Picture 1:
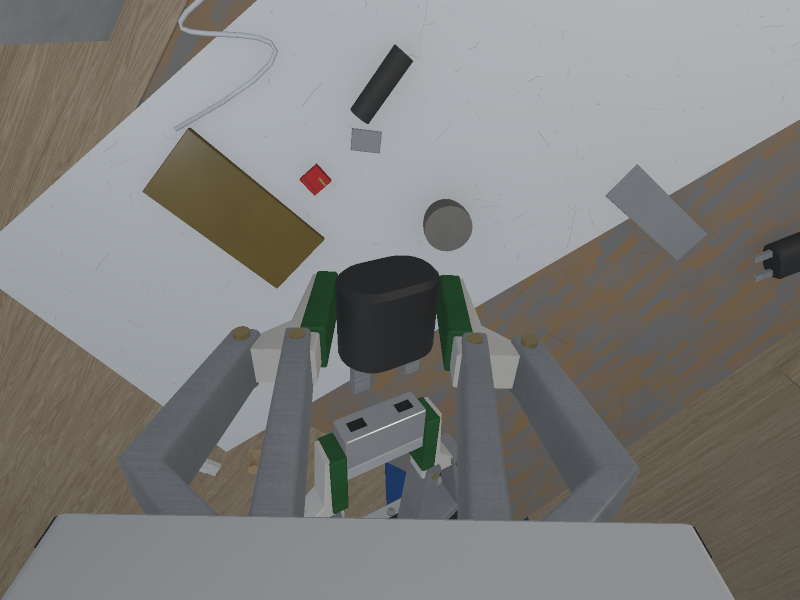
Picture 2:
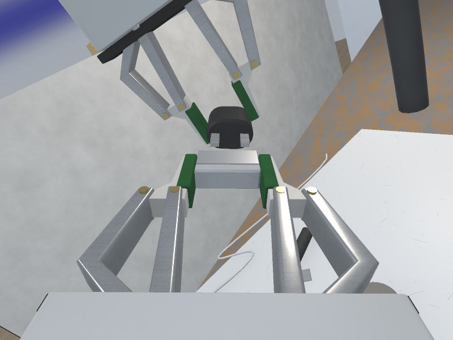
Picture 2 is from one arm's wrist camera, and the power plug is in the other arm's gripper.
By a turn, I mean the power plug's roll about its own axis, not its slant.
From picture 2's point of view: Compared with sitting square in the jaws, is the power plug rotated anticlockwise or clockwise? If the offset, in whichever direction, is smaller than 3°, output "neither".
clockwise
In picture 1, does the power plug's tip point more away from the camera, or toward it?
away
